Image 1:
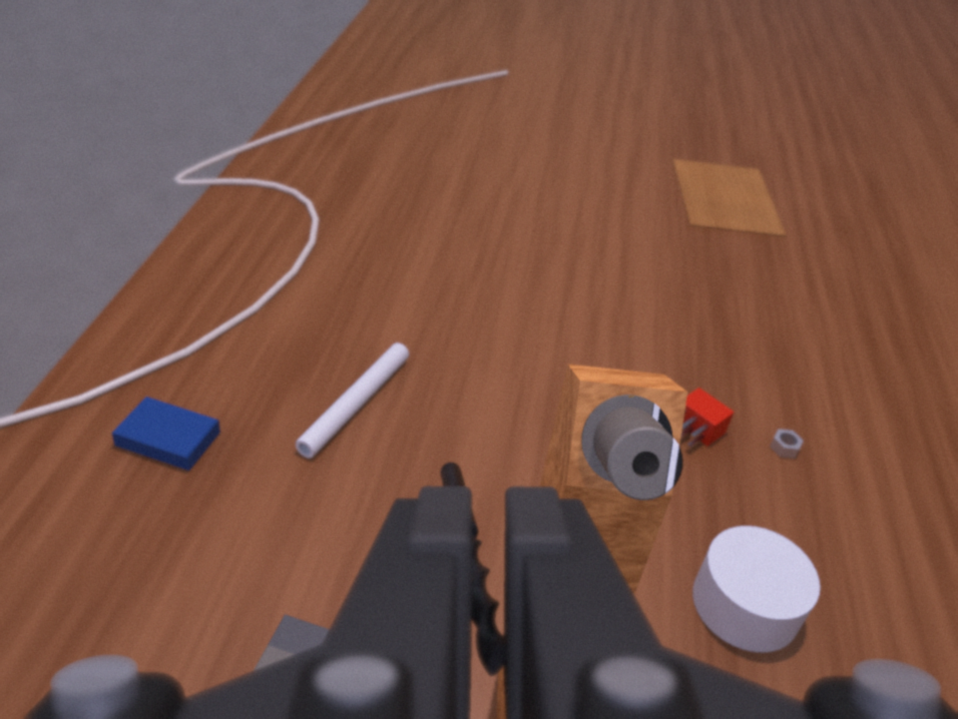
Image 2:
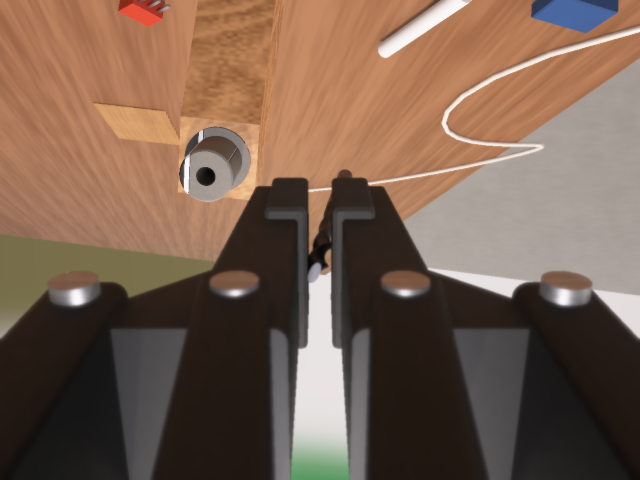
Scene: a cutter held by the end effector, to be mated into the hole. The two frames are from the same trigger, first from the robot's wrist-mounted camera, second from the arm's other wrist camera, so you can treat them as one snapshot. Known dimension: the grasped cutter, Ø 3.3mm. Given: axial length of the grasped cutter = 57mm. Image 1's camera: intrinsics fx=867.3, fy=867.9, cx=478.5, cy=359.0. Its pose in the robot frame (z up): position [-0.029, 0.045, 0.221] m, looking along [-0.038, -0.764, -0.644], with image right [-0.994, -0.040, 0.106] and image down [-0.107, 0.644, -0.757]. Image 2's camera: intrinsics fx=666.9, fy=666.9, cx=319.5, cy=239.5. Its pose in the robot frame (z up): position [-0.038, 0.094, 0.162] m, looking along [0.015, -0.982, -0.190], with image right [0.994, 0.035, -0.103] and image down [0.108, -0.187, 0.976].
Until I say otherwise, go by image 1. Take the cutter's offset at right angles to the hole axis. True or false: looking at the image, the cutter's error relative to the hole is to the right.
False
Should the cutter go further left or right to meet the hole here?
right
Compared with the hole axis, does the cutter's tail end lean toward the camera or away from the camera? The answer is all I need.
Away
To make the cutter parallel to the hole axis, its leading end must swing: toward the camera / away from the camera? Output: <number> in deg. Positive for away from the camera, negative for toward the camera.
3
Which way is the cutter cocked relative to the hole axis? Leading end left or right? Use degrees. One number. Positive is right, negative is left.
-4
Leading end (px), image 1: (450, 471)
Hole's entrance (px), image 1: (645, 464)
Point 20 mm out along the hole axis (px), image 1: (676, 505)
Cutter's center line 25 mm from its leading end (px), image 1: (465, 530)
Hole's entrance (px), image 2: (205, 176)
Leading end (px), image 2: (345, 176)
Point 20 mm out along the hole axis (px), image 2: (186, 202)
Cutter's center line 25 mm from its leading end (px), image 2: (335, 208)
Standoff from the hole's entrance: 1.6 mm
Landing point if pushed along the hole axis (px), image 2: (345, 174)
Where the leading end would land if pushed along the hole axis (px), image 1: (450, 468)
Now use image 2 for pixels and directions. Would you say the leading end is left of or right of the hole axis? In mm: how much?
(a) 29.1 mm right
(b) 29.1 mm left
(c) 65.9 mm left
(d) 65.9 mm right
a
